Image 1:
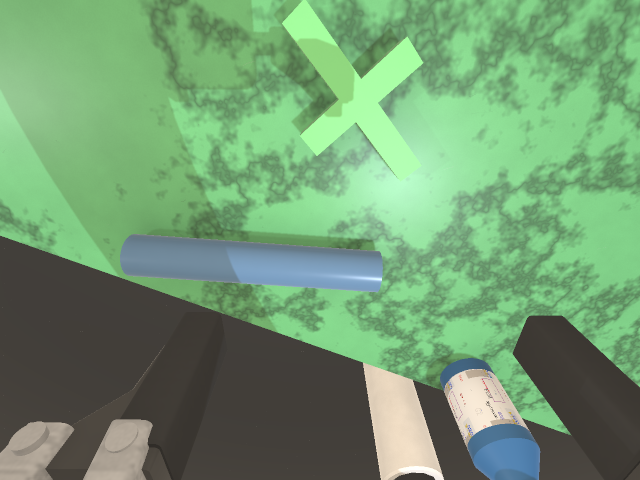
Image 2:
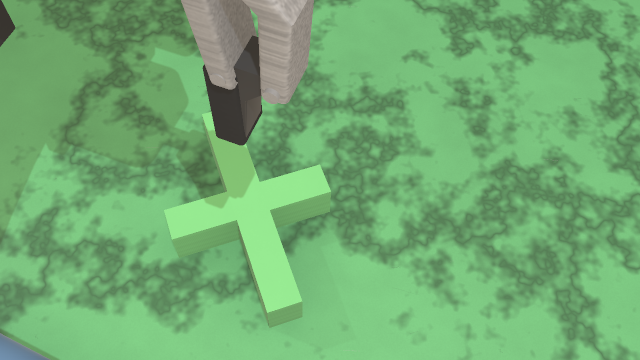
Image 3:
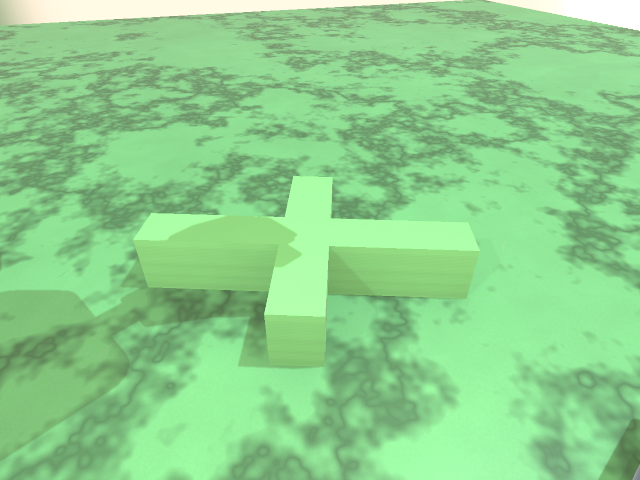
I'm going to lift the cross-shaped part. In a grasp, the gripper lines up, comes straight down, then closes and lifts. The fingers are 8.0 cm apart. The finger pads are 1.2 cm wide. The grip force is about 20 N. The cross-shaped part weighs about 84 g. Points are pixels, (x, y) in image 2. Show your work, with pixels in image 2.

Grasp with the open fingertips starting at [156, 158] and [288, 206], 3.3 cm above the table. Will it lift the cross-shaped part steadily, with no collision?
Way in: clear.
Between the pads: nothing. They close 0.9 cm short of it.
Answer: No
